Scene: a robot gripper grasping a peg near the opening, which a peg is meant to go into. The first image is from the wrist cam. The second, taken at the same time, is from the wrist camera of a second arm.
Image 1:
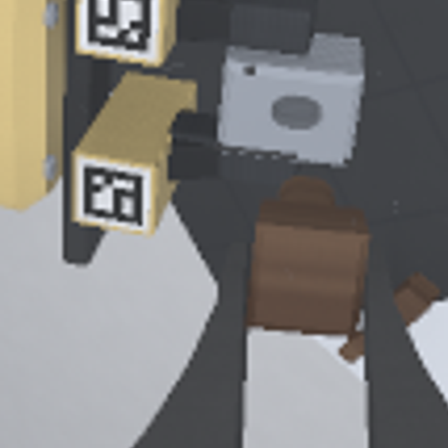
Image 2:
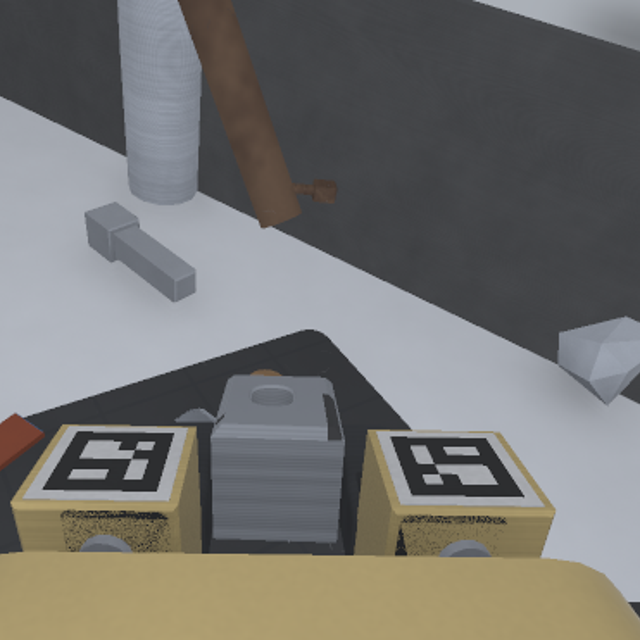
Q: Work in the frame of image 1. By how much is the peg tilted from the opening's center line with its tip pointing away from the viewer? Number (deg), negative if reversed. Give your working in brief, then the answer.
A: Tip at (306, 196)
50 mm back along its center line: (306, 264)
If it were straight, that would be at (301, 392)
The difference has a component of 110.5 px toward the viewer
At about 5.9 px/mm, that's 110.5 / 5.9 = 18.7 mm
Its back end leans asin(18.7 / 50) = 22° that way, so its tip points away from the viewer
Answer: 22

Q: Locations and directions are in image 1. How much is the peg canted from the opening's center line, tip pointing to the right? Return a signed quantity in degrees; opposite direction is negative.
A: 0
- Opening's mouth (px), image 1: (296, 114)
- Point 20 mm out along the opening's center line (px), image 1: (294, 165)
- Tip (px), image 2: (281, 219)
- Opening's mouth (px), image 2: (272, 394)
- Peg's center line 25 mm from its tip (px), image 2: (220, 45)
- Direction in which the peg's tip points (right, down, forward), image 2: [0.35, 0.85, 0.38]
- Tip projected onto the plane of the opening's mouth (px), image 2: (276, 390)
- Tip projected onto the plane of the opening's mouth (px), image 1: (307, 118)

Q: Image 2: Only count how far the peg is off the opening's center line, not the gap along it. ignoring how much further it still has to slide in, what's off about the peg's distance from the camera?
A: it's too far

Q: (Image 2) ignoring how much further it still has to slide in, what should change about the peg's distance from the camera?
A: make it closer
